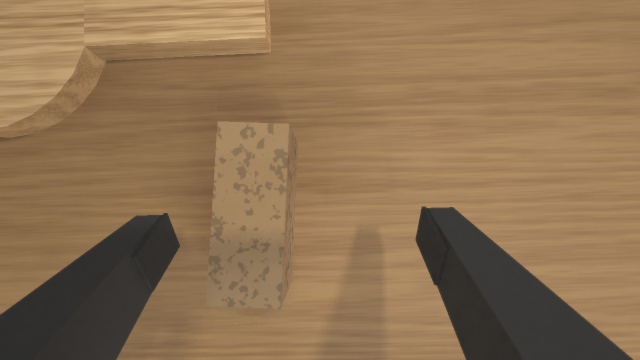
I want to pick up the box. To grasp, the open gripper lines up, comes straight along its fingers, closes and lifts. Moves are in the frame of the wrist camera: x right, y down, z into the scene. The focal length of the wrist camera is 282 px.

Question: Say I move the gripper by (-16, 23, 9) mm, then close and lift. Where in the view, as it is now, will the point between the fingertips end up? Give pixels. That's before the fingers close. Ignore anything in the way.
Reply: (254, 283)

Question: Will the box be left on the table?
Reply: No

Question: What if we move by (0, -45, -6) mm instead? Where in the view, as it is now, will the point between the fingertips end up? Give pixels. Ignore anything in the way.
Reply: (294, 92)

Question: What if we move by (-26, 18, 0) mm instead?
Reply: (221, 278)
